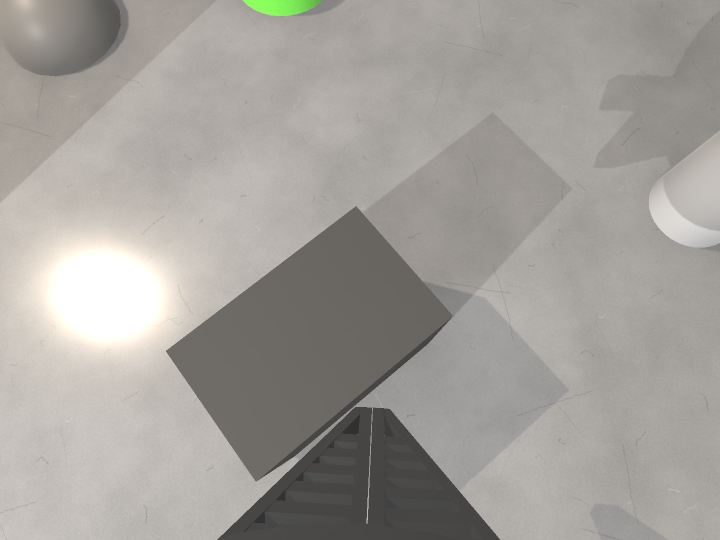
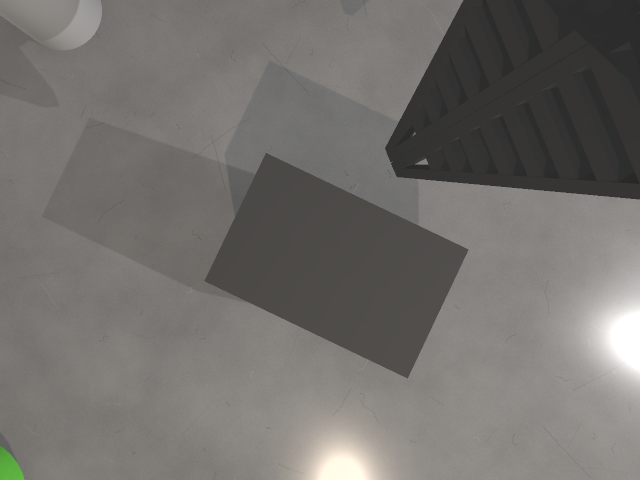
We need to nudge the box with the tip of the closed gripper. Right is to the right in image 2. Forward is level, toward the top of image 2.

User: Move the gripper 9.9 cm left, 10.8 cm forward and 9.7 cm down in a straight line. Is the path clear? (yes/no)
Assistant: yes
